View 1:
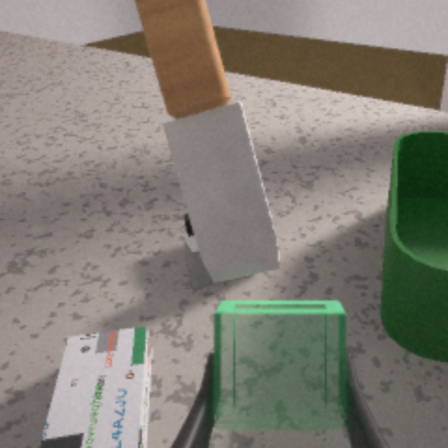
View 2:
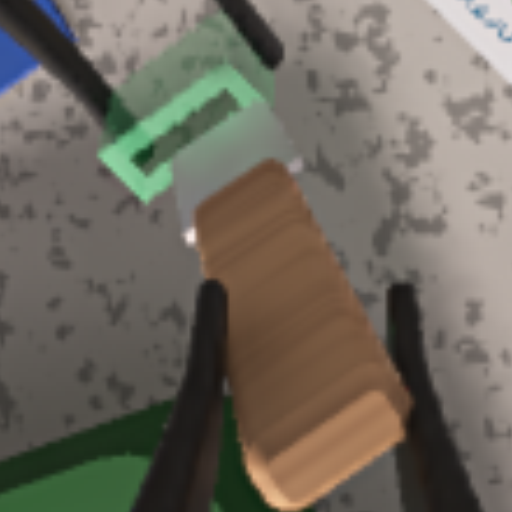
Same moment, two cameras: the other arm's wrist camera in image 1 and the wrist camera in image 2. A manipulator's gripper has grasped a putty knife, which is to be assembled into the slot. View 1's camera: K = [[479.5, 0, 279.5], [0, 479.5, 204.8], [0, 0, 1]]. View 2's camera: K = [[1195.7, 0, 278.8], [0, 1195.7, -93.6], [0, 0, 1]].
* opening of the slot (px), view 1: (279, 306)
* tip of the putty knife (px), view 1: (246, 275)
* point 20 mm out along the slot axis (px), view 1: (279, 240)
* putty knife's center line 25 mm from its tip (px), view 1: (224, 195)
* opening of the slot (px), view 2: (185, 133)
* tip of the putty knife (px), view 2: (217, 127)
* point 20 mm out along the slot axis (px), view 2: (179, 180)
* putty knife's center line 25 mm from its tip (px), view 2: (229, 160)
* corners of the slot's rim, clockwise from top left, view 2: (128, 158), (224, 88), (242, 107), (146, 176)
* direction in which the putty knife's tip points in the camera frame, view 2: [-0.14, -0.07, 0.99]
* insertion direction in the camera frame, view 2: [-0.01, -0.31, 0.95]
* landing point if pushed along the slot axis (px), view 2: (218, 106)
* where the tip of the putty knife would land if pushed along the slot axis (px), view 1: (246, 307)
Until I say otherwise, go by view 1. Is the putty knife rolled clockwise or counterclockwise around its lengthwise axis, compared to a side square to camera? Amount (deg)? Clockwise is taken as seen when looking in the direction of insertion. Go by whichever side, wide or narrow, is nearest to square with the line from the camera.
14° clockwise
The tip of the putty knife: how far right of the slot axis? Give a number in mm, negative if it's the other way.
-10.0
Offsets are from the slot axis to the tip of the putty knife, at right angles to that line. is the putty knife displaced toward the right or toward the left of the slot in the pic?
toward the left
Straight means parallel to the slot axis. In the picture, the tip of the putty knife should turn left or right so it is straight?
left
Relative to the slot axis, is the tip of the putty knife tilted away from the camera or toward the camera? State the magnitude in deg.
6° away
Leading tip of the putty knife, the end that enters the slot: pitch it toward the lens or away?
Toward the lens
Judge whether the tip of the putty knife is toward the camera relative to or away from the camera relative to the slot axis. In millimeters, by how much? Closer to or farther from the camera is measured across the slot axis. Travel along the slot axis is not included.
0.0 mm
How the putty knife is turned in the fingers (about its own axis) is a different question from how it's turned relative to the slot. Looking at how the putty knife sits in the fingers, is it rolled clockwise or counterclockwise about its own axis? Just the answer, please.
counterclockwise
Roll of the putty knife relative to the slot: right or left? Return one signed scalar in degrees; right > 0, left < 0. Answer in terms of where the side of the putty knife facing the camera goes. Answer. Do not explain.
-7
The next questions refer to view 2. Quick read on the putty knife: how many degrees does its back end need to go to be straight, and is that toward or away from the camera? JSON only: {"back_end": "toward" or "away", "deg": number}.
{"back_end": "away", "deg": 15}
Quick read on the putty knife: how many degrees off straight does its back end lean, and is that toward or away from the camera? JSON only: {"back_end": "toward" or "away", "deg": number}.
{"back_end": "toward", "deg": 15}
